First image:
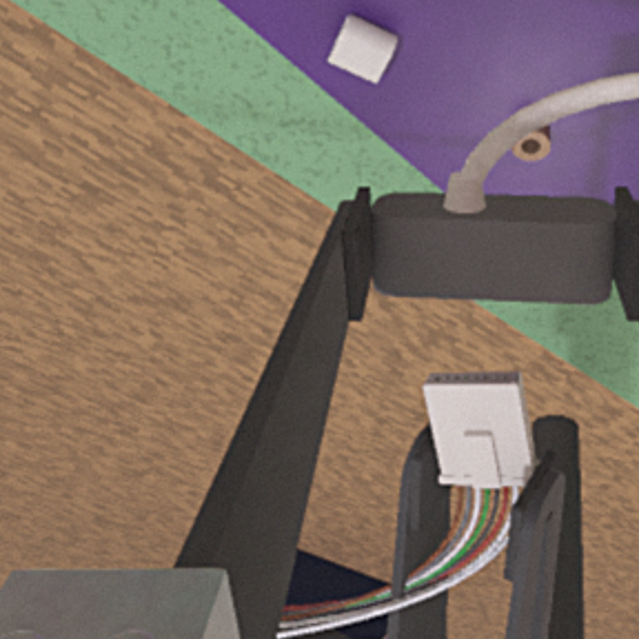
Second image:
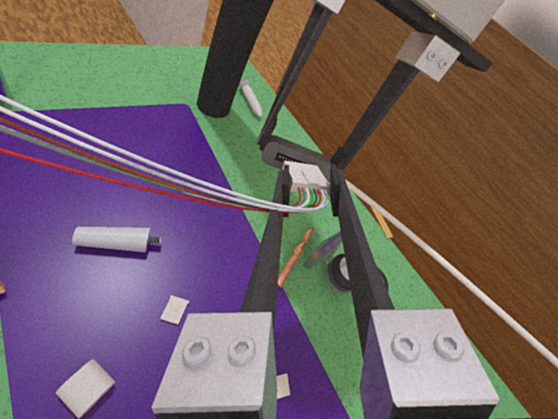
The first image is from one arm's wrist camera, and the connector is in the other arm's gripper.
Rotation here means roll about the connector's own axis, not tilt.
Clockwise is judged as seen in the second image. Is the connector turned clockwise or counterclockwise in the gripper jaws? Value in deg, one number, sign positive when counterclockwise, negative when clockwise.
-17

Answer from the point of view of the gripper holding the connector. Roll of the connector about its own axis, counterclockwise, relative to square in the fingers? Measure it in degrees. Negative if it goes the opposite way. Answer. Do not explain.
-17
